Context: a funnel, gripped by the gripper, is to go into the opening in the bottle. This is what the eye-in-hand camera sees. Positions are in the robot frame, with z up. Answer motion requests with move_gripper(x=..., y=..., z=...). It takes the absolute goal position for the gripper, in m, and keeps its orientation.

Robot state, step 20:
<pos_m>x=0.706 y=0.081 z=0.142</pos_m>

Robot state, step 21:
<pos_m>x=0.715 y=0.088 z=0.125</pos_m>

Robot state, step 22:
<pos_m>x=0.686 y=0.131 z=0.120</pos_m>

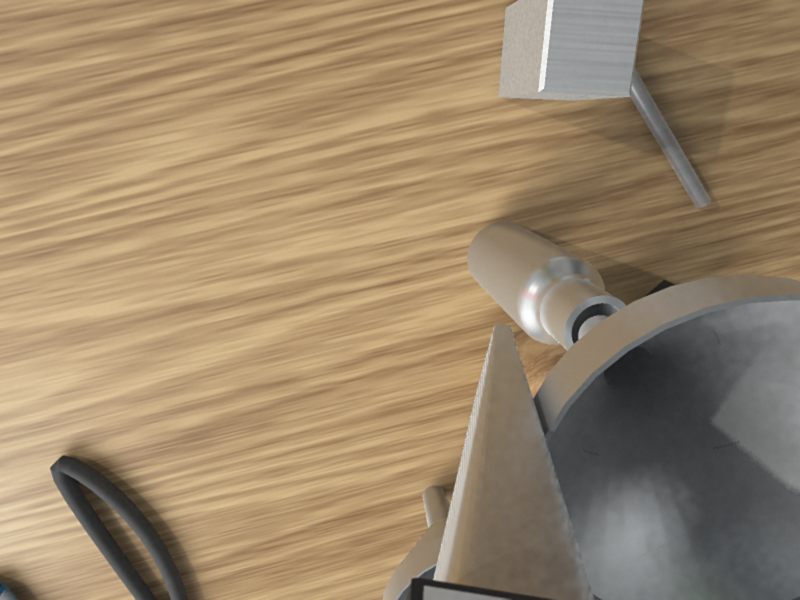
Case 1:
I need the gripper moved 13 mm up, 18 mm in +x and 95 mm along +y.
move_gripper(x=0.704, y=0.226, z=0.133)
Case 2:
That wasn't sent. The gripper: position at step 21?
x=0.715 y=0.088 z=0.125
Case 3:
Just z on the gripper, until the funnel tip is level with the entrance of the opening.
move_gripper(x=0.686, y=0.131, z=0.116)
